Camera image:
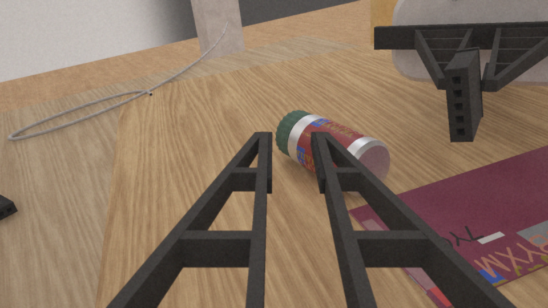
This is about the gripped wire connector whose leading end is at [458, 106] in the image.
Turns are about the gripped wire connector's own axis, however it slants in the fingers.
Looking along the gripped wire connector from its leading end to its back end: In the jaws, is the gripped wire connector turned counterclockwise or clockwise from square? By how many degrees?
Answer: Counterclockwise, 9°

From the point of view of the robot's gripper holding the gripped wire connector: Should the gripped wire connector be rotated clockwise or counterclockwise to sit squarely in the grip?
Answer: Counterclockwise

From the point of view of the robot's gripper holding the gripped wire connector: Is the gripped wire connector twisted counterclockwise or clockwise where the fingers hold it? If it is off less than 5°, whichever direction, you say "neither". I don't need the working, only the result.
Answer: Clockwise
